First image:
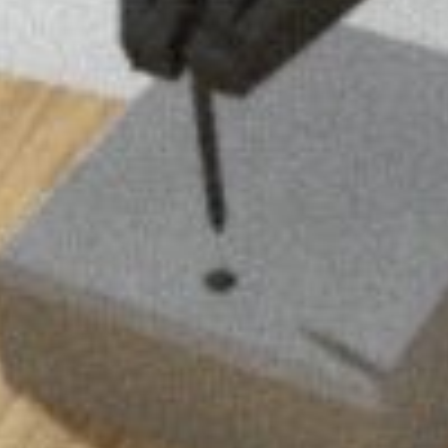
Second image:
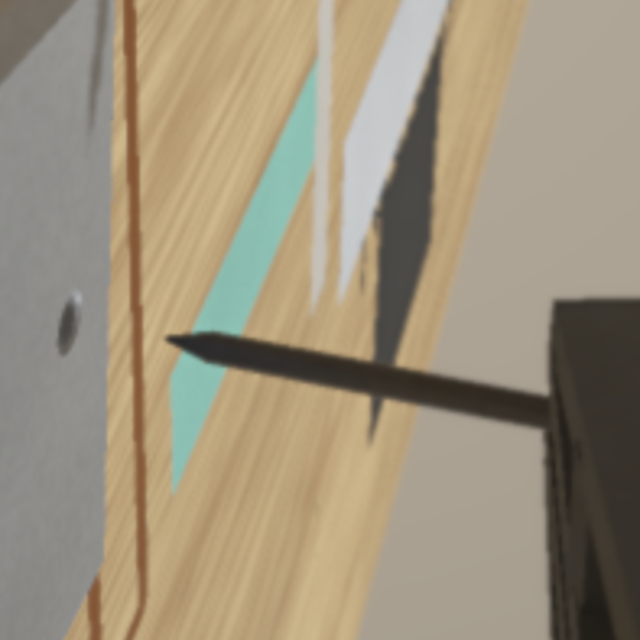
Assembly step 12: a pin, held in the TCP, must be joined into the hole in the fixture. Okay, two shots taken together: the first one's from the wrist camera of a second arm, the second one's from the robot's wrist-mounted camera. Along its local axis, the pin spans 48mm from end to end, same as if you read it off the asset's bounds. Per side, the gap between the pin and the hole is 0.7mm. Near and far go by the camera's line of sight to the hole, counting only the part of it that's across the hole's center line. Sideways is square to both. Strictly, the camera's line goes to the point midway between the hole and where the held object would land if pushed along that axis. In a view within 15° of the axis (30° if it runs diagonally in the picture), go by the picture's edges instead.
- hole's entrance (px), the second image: (70, 323)
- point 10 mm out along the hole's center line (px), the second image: (227, 361)
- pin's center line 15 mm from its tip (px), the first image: (205, 125)
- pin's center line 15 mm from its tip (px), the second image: (415, 387)
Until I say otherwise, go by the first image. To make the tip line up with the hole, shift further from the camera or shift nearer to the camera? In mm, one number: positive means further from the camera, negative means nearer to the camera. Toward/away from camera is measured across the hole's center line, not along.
0.3
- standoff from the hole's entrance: 6.1 mm
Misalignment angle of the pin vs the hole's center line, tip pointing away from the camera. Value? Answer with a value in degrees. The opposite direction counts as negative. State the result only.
2
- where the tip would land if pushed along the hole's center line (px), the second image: (69, 315)
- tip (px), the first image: (219, 237)
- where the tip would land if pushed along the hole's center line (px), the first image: (226, 281)
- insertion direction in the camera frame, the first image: [0.06, 0.80, 0.60]
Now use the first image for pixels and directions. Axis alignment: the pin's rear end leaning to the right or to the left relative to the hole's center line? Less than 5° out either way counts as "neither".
neither
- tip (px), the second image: (164, 338)
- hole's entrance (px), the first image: (221, 279)
